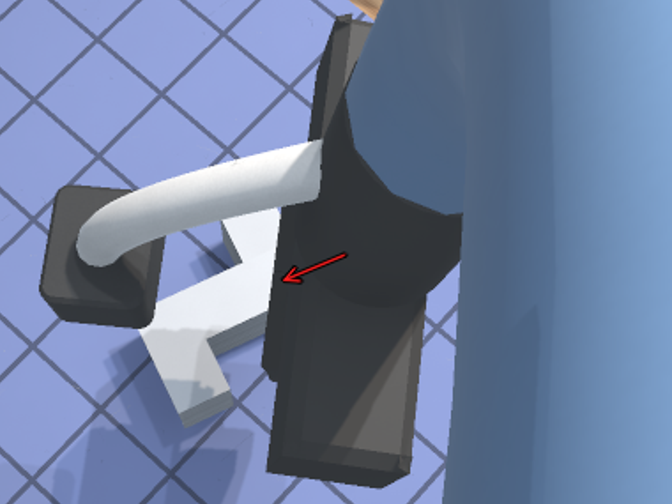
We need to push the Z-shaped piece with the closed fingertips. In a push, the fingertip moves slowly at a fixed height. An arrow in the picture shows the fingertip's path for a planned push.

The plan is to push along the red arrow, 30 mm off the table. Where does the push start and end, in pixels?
From (344, 254) to (284, 279)

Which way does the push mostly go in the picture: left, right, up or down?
left

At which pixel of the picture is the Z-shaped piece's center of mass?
(226, 311)

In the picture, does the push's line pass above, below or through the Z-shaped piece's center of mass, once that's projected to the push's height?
Through it

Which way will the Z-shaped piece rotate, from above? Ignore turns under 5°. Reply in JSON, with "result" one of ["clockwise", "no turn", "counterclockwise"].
{"result": "no turn"}
